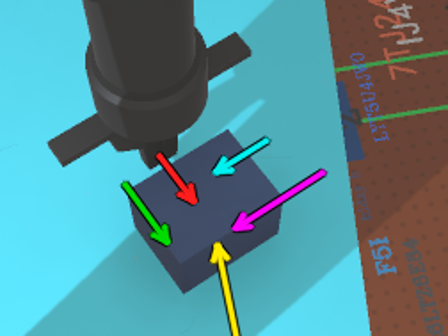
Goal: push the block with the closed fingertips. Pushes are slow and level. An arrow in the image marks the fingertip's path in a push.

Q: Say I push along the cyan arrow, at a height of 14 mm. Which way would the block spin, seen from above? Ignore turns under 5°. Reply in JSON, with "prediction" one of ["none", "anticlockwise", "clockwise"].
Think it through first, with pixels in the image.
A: The push goes from (266, 140) to (216, 171).
In the image, it goes mostly left.
The center of mass is at (205, 212). Projected to the push's height, it's at (205, 219).
The push's line passes above the center of mass.
Pushing left, above the center of mass, turns it counterclockwise.
Answer: {"prediction": "anticlockwise"}
